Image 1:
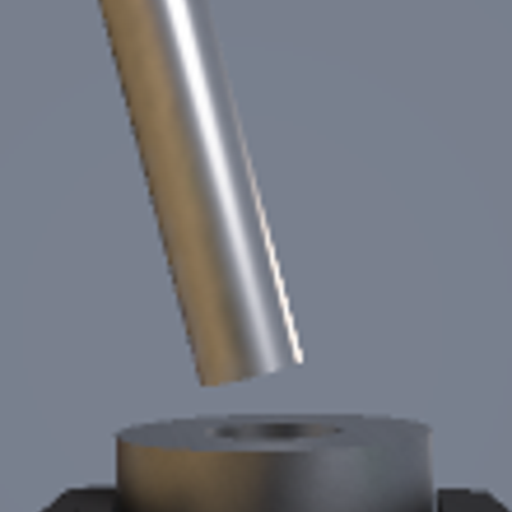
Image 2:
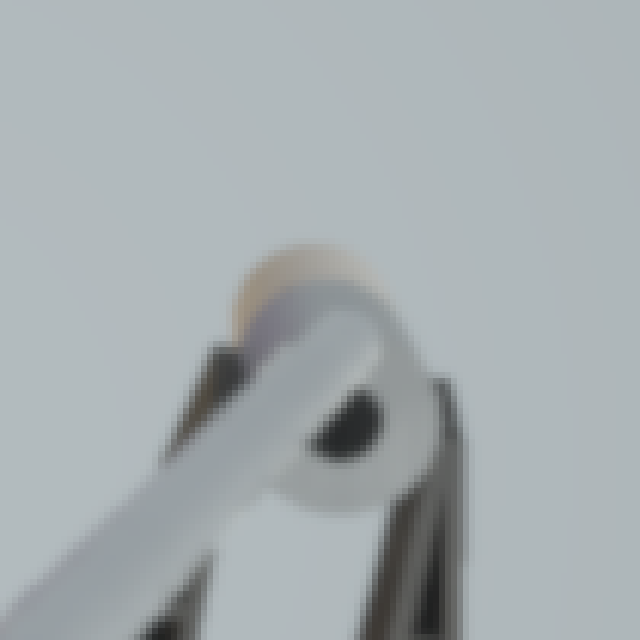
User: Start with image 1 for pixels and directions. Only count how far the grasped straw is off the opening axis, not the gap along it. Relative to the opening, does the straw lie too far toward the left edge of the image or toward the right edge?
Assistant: It lies too far toward the left edge.
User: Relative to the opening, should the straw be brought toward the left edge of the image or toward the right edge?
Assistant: It should be brought toward the right edge.
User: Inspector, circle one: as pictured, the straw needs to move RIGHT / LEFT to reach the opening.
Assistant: Right
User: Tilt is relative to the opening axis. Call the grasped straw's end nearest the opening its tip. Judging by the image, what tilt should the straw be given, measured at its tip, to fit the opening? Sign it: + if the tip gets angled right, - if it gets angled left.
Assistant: -13.5°
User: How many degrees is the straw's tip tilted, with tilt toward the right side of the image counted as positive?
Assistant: 13.5°
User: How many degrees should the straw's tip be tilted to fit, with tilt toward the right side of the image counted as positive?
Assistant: -13.5°
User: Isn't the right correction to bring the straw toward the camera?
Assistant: Yes
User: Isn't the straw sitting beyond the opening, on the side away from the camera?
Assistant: Yes
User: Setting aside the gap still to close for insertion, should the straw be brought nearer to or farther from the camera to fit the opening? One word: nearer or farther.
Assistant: nearer
